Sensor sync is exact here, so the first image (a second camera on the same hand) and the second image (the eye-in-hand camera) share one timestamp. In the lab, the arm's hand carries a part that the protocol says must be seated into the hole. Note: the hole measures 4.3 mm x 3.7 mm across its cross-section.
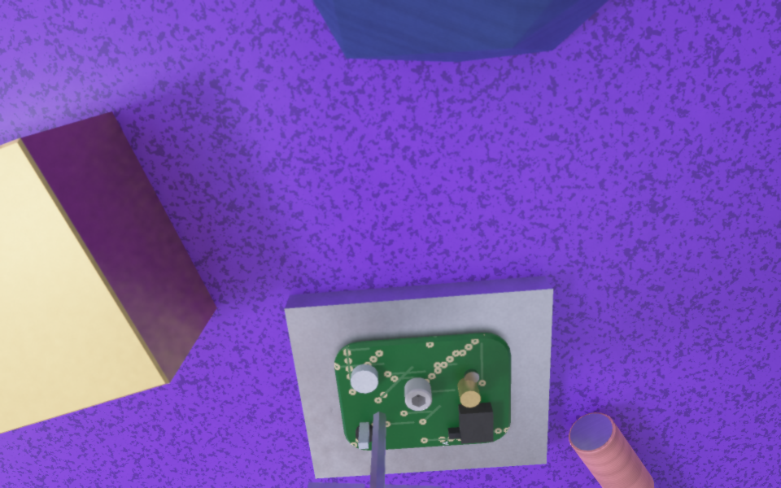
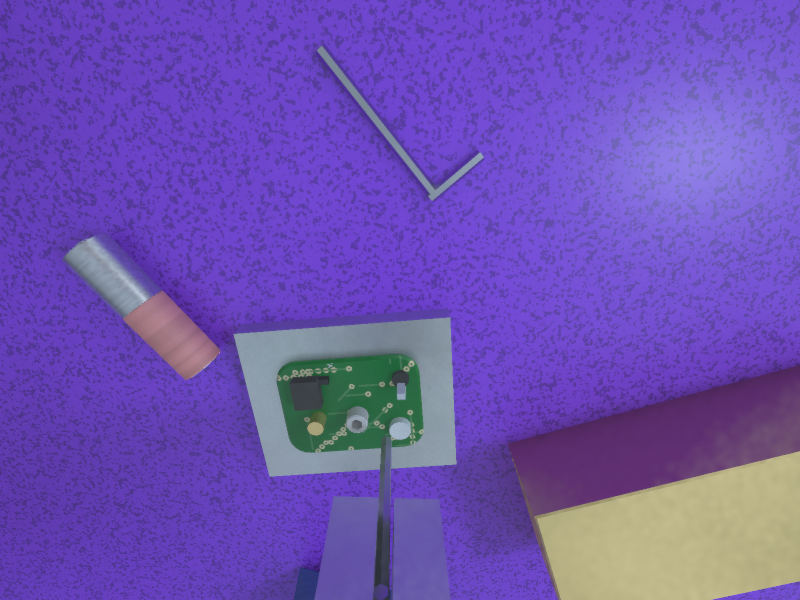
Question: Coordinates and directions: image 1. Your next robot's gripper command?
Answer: Shift the part 10.2 mm right and 0.9 mm farther from the camera. Then guide it straight in.

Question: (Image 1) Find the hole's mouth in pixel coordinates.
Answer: (418, 400)

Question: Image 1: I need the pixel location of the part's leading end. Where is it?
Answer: (379, 416)

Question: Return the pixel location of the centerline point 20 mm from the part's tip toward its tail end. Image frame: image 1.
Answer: (377, 478)

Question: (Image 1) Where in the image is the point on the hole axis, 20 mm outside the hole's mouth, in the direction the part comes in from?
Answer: (422, 457)

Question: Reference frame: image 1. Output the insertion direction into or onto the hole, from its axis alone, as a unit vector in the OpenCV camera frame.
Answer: [0.00, -0.38, 0.93]

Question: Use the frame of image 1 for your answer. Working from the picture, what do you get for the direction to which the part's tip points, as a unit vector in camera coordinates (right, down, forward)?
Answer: [0.01, -0.38, 0.93]

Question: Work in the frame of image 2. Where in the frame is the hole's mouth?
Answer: (356, 424)

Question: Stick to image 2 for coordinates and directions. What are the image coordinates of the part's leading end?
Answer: (386, 439)

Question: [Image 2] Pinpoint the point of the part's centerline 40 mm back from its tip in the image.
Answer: (382, 555)

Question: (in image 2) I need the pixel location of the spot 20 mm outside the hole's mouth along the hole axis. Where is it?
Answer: (349, 468)

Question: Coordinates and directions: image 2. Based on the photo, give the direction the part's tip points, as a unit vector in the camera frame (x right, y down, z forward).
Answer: [-0.01, -0.37, 0.93]

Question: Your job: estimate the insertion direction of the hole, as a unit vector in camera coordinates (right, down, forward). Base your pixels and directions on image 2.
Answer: [0.00, -0.36, 0.93]

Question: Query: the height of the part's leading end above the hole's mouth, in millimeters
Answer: 6.7 mm

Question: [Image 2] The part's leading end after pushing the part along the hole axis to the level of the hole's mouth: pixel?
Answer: (387, 426)

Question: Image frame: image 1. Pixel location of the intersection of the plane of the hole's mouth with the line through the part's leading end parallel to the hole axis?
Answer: (380, 399)
